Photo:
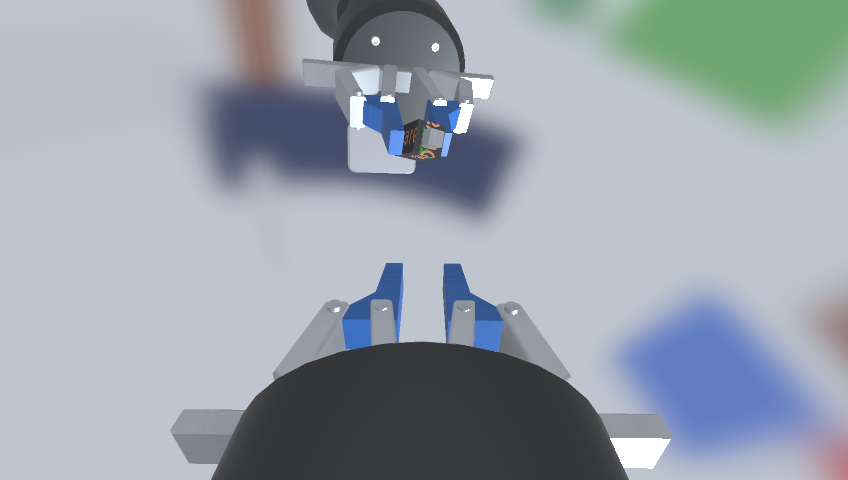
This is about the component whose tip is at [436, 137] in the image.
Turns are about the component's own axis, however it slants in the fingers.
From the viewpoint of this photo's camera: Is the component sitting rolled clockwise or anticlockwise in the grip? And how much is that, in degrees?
Clockwise, 10°
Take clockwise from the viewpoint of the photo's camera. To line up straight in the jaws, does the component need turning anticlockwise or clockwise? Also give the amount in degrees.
Anticlockwise, 10°
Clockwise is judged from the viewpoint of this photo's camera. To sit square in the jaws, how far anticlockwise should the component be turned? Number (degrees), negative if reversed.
+10
